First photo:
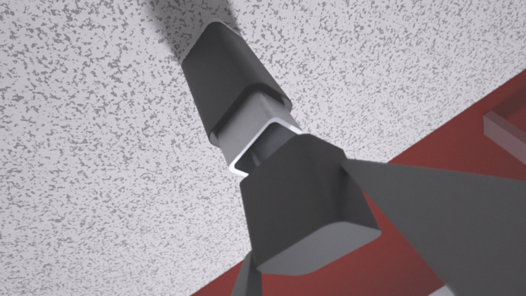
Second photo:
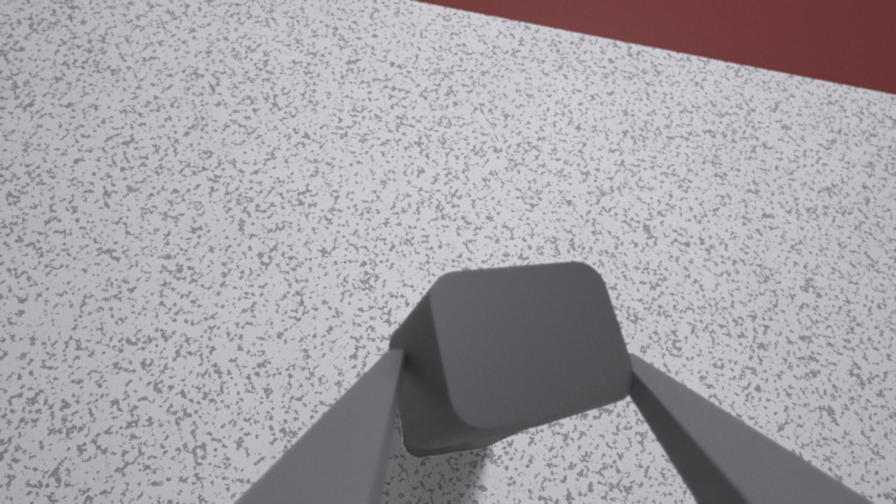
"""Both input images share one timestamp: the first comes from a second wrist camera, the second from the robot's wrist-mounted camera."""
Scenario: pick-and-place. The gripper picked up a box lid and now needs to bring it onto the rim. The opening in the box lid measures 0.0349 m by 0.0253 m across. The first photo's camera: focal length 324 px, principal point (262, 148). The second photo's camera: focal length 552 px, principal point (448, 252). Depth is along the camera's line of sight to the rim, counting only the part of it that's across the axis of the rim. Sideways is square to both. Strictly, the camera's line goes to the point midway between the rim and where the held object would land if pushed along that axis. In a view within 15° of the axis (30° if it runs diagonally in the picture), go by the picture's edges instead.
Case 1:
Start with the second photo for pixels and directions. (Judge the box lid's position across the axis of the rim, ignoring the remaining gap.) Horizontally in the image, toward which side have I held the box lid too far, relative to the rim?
The left.

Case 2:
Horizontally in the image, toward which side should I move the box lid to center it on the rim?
The right.

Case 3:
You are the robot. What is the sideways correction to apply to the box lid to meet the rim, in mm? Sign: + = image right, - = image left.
+7 mm

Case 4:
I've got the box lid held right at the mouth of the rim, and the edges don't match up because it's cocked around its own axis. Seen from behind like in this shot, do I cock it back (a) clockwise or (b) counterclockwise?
a

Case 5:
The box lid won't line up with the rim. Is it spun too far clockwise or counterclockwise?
It's spun 4° too far counterclockwise.

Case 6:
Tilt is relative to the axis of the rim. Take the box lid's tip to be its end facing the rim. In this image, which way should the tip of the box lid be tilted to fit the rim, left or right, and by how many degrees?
Right, 12 degrees

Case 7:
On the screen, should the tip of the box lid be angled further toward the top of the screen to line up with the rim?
Yes

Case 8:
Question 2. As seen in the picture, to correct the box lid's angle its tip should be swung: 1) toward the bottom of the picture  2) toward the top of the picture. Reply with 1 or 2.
2

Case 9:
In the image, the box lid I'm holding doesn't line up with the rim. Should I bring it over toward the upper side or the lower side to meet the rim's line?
upper

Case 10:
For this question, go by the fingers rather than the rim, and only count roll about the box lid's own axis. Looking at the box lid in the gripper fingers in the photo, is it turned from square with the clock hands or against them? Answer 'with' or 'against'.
against

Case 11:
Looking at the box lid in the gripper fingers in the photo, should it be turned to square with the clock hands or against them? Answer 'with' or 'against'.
with

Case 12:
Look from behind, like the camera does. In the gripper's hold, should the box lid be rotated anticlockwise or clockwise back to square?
It should be rotated clockwise by 13 degrees.
